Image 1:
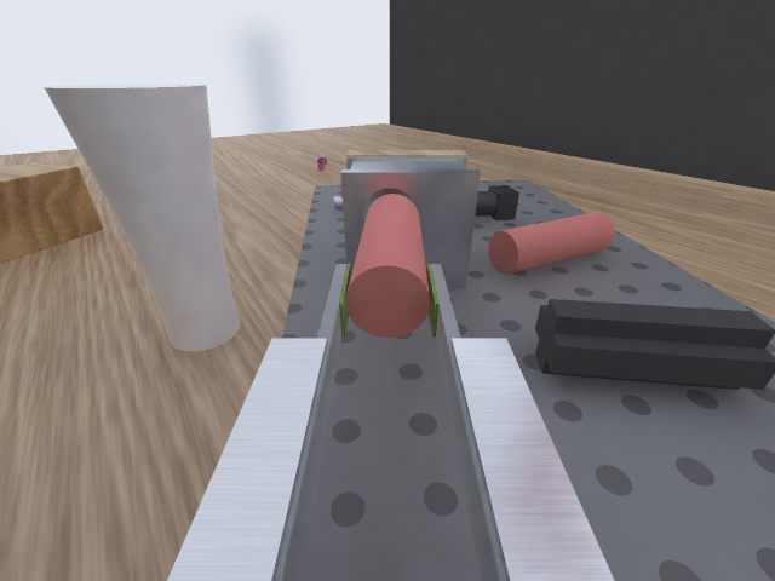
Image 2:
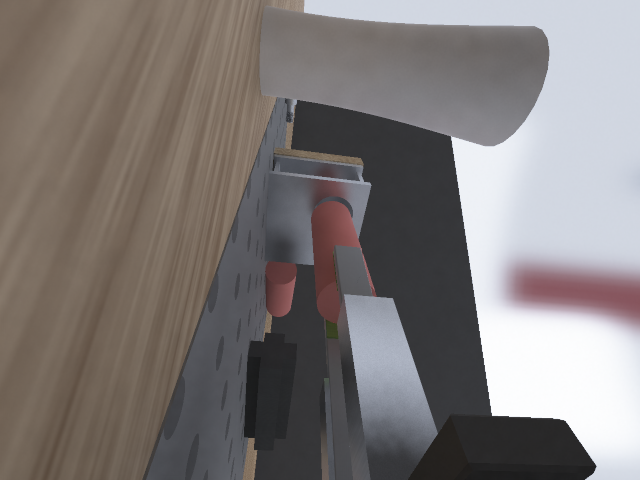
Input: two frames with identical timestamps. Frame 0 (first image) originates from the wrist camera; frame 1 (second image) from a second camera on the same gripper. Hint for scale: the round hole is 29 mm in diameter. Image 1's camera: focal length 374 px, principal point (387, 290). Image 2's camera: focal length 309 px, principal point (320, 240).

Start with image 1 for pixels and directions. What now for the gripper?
Shift the held peg 2 mm to the left and 2 mm toward the viewer. Then push it straight in.
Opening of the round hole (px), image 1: (389, 214)
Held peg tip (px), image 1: (392, 220)
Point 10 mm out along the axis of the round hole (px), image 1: (389, 220)
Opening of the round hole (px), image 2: (333, 214)
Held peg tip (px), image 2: (330, 219)
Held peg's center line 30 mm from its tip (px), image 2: (335, 240)
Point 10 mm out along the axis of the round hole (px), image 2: (334, 221)
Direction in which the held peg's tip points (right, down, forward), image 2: [-0.06, -0.51, 0.86]
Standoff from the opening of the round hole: 5 mm
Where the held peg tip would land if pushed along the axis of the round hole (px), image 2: (330, 216)
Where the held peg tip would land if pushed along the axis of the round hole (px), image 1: (392, 217)

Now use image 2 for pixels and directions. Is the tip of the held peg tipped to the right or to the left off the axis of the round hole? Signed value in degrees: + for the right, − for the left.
-2

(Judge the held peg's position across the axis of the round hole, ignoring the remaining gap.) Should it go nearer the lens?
Yes

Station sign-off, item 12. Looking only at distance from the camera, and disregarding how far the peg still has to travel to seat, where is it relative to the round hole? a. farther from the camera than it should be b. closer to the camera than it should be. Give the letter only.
a
